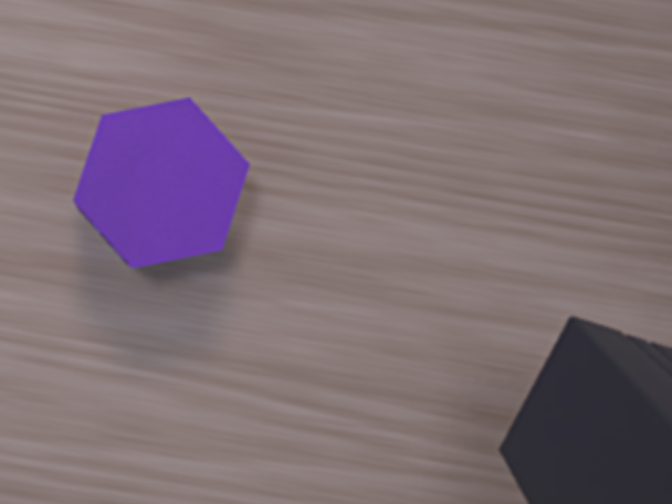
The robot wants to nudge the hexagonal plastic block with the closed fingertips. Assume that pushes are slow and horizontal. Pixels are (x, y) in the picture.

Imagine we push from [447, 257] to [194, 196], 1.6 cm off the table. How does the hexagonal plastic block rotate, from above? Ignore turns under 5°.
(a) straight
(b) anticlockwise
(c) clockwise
a
